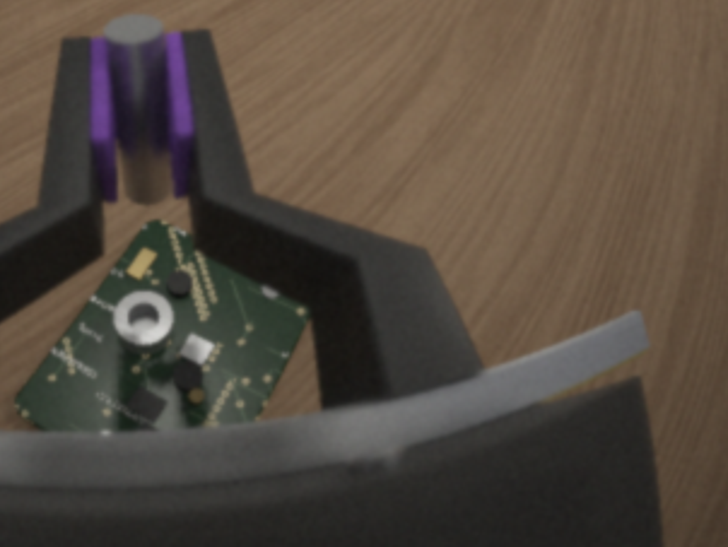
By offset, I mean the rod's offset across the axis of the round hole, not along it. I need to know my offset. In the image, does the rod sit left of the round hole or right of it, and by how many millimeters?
Right of it, 3.5 mm
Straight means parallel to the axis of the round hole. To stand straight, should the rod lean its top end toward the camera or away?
toward
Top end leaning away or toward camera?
away
